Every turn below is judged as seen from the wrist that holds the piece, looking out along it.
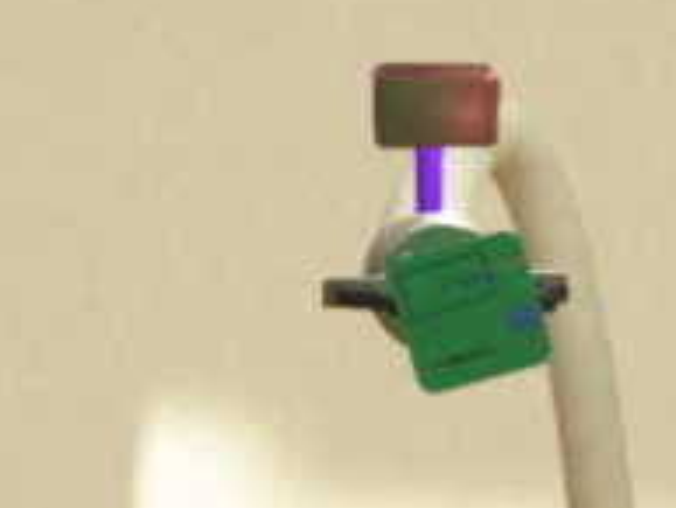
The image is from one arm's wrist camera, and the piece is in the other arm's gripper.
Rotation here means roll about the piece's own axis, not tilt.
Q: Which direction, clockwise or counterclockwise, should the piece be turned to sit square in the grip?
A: Counterclockwise

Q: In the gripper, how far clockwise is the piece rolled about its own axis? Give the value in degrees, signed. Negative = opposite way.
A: 15
